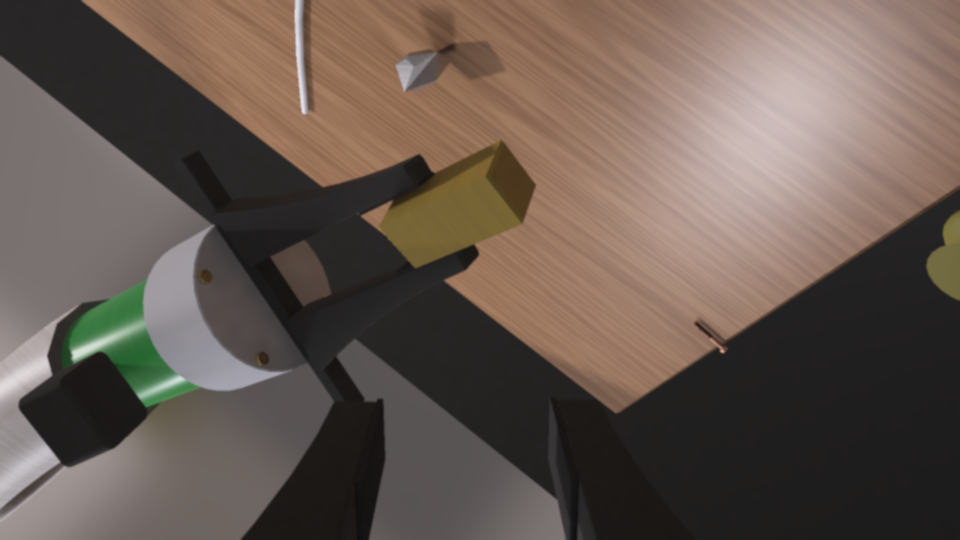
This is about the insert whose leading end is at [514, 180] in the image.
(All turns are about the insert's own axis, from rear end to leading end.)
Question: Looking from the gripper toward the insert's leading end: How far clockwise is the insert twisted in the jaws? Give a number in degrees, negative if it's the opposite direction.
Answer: 15

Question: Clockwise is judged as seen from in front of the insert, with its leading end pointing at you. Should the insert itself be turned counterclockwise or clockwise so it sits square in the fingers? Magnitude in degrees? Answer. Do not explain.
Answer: clockwise, 15 deg

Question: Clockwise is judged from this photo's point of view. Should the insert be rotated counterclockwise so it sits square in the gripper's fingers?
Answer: no
